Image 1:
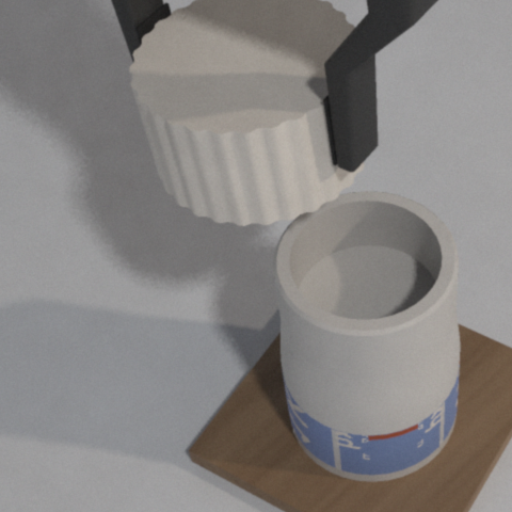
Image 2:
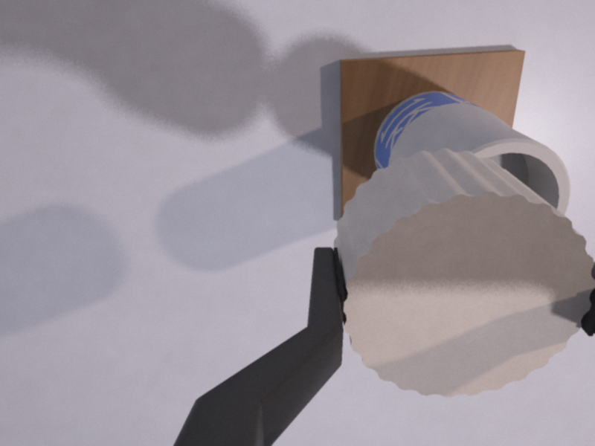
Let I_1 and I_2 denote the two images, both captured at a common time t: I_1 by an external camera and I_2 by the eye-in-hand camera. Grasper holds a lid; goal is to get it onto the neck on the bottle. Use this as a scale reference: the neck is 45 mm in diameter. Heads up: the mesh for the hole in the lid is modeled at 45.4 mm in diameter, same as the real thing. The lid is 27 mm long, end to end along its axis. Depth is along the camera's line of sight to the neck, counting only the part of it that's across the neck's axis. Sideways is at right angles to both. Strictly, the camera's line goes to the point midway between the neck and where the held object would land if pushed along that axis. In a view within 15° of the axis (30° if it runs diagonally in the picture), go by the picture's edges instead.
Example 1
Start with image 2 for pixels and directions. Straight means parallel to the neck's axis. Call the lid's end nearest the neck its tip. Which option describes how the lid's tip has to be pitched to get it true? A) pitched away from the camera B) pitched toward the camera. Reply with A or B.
B
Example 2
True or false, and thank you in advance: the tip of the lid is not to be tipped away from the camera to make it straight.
True
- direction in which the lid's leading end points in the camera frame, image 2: [0.00, -0.44, 0.90]
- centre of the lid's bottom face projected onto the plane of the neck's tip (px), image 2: (407, 209)
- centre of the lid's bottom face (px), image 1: (263, 147)
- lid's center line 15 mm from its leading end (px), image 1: (253, 99)
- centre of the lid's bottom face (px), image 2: (430, 243)
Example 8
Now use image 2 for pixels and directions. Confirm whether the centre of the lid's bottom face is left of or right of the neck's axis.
left
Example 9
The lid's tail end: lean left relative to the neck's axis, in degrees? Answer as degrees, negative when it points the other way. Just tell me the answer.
2.5
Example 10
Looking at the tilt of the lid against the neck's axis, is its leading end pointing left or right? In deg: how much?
2.5° right
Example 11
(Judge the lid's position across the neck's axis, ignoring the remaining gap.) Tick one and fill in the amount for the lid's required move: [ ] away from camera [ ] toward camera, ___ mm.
Away from camera, 21 mm
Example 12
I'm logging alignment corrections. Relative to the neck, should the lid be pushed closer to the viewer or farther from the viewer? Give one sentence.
It should be pushed farther from the viewer.
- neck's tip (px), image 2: (499, 210)
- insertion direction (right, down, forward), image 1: [0.01, 0.62, 0.78]
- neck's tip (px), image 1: (365, 257)
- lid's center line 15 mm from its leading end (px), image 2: (448, 274)
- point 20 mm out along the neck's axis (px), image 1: (363, 202)
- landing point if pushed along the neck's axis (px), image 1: (272, 206)
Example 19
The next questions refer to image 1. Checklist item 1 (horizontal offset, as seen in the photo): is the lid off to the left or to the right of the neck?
Left
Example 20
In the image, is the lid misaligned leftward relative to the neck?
Yes
